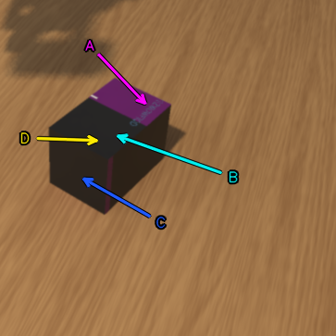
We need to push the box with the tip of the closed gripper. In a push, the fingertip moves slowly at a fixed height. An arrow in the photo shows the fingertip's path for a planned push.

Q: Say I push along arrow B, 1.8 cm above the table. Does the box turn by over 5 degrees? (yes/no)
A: yes
